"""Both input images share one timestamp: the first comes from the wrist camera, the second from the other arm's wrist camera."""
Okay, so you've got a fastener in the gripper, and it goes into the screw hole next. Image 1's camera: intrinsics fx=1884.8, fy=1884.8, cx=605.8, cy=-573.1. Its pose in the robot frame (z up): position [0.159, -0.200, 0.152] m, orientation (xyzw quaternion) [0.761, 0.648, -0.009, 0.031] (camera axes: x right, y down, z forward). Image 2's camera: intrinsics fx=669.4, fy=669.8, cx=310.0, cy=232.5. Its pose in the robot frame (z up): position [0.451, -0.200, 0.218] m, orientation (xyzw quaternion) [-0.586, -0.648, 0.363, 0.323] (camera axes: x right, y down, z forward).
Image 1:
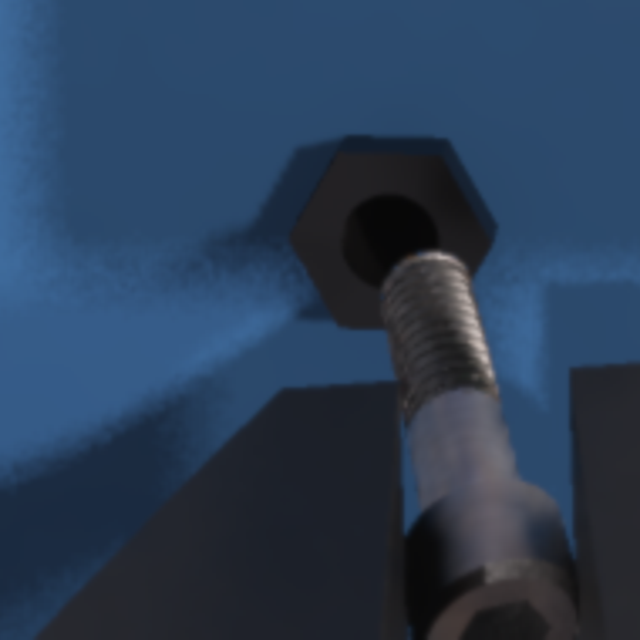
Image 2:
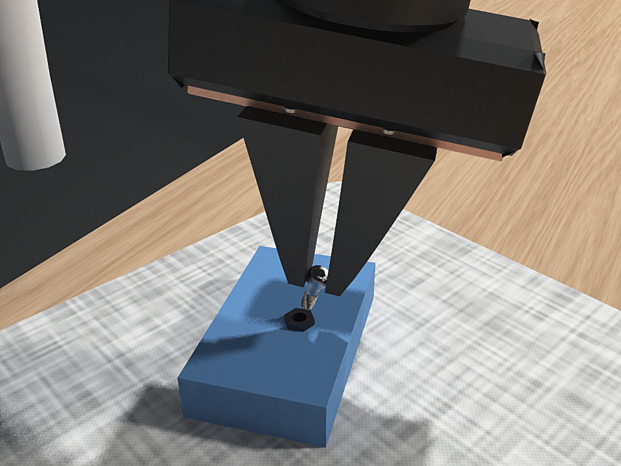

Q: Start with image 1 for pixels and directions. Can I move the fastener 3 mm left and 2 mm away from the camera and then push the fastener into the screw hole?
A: Not yet. Swing the fastener's rear end 22° left and 10° towards the camera, pivoting on its tip. Then make that move, and push it straight in.
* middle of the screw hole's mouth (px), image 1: (390, 242)
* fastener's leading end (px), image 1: (425, 287)
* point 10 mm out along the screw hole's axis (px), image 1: (363, 315)
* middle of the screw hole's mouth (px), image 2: (299, 317)
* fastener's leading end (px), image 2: (307, 304)
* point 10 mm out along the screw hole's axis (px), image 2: (299, 299)
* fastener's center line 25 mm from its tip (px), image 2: (319, 273)
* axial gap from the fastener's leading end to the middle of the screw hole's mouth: 7 mm
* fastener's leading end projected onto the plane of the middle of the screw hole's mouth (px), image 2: (307, 317)
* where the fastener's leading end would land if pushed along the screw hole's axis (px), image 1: (441, 234)
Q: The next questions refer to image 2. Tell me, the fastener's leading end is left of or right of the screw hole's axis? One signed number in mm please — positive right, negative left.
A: 4
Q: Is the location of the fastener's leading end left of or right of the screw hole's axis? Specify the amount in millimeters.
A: right, 4 mm
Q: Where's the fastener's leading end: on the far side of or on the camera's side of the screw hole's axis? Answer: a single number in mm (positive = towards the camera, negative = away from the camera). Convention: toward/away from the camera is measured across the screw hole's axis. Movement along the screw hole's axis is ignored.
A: 0
